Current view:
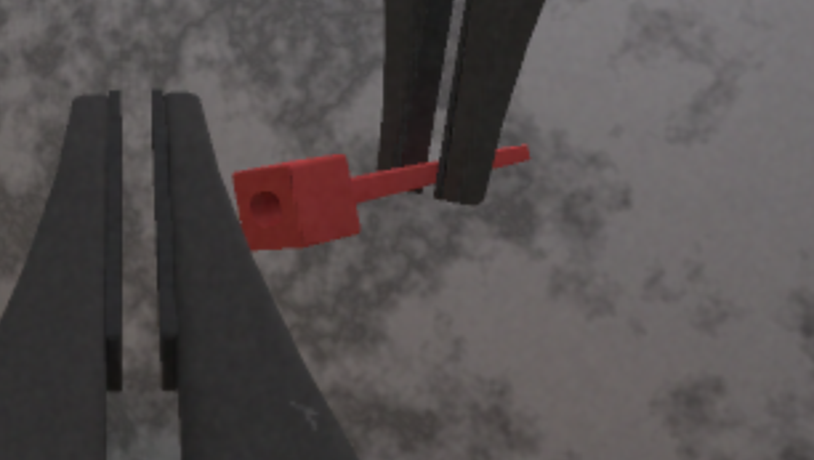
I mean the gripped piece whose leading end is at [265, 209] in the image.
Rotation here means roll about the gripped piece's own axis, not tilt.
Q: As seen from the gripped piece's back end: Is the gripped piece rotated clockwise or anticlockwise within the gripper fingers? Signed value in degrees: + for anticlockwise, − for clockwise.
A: -15
